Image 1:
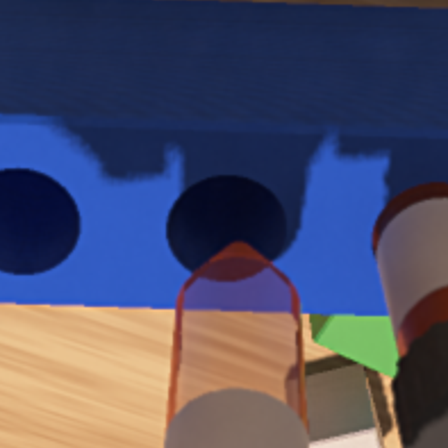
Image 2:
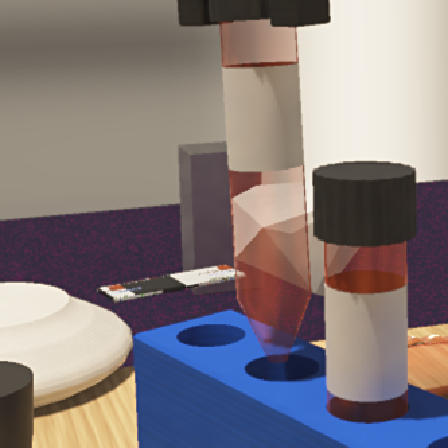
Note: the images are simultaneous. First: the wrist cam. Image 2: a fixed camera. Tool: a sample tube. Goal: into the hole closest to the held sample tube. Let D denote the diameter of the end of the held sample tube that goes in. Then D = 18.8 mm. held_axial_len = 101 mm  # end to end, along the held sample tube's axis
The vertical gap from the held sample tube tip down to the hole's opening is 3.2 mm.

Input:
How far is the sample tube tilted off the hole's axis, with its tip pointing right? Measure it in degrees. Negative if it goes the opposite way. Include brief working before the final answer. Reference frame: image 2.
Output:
Tip at x=278, y=360
50 mm back along its center line: x=266, y=165
If it were straight, that would be at x=273, y=166
The difference has a component of 6.5 px left
At about 4.03 px/mm, that's 6.5 / 4.03 = 1.6 mm
Its rear end leans asin(1.6 / 50) = 2° that way, so its tip points right
Final answer: 2
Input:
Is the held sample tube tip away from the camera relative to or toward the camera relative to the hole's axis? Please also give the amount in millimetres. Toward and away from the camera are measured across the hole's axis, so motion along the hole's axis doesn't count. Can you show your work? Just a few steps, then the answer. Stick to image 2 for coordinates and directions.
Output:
Image 2: tip at x=278, y=360, hole at x=282, y=367
Image 1: tip at x=238, y=255, hole at x=226, y=229
Let g be the gap along the axis, d the offset away from image 2's camera, and s the offset to the right in image 2
s ≈ -1.0 mm
In image 2 it looks 1.9 mm out along the axis: 0.93 g + 0.36 d = 1.9
In image 1 it looks 4.1 mm out along the axis: 0.48 g - 0.6 d - 0.64 s = 4.1
Solving: g = 3.3 mm, d = -3.2 mm
Final answer: 3.2 mm toward
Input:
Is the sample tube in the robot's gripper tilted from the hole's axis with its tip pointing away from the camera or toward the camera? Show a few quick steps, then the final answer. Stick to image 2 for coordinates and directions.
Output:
Tip at x=278, y=360
50 mm back along its center line: x=266, y=165
If it were straight, that would be at x=273, y=166
The difference has a component of 1.0 px away from the camera
At about 0.74 px/mm, that's 1.0 / 0.74 = 1.4 mm
Its rear end leans asin(1.4 / 50) = 2° that way, so its tip points toward the camera
Final answer: toward
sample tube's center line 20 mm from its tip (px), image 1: x=238, y=322
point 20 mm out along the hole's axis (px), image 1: x=230, y=294
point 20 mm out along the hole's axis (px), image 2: x=280, y=292
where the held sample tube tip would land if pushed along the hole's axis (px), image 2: x=278, y=372
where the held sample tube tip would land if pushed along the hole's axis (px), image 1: x=238, y=245
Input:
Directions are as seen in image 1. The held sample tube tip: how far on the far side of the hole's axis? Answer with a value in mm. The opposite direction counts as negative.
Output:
3.0
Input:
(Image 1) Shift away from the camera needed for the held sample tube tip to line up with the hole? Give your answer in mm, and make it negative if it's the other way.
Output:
-3.0
